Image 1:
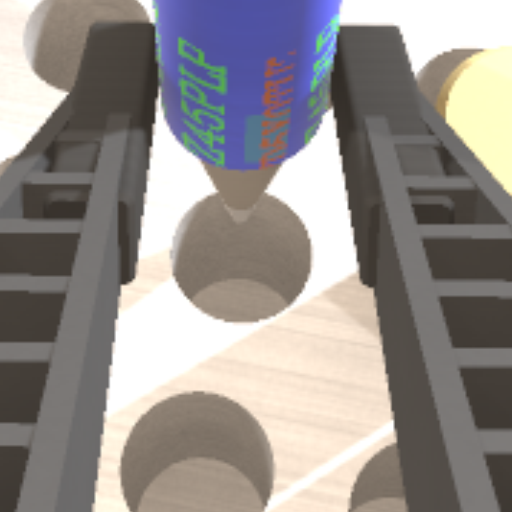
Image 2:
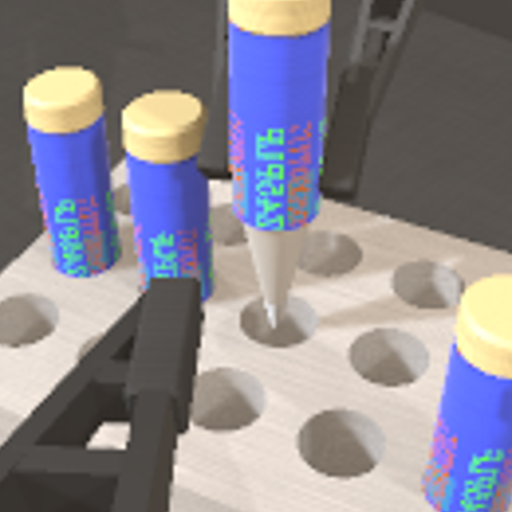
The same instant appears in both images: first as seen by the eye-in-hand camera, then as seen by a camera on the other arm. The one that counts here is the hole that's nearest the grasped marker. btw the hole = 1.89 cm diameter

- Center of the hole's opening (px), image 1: [241, 254]
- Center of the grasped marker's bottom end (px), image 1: [239, 216]
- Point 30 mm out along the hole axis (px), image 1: [244, 158]
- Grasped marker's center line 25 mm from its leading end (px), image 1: [242, 134]
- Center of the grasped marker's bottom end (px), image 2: [275, 324]
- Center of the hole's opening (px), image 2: [279, 319]
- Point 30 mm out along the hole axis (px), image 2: [280, 220]
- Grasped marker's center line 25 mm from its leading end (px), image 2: [276, 241]
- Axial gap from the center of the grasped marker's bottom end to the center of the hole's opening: 2.4 mm
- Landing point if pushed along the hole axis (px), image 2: [275, 332]
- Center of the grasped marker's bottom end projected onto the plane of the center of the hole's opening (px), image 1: [239, 223]
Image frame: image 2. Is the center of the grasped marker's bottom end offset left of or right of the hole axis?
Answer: Left
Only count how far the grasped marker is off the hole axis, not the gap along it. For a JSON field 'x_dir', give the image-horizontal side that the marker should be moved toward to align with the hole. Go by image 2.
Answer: right
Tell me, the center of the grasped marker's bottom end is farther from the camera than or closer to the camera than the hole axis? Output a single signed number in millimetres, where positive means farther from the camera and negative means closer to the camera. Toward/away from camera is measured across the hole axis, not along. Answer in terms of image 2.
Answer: -4.2
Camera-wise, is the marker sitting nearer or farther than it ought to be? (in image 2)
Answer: nearer
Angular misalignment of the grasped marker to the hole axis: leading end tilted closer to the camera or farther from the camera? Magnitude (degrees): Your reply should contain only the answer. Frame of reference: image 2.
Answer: 0°
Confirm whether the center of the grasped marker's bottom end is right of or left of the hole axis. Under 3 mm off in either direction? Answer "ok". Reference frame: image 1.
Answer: ok
